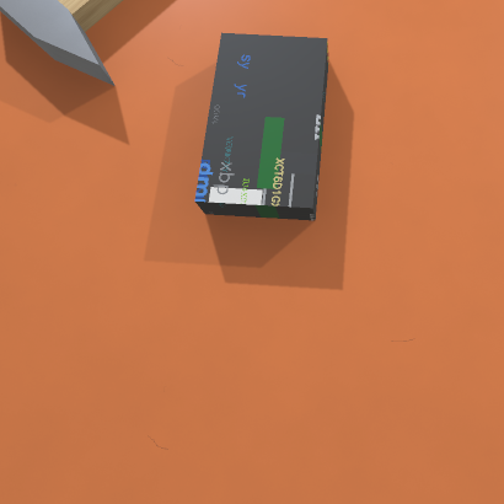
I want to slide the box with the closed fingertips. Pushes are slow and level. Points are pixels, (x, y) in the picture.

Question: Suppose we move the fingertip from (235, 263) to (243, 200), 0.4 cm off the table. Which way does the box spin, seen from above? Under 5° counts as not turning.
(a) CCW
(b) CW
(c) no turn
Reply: c
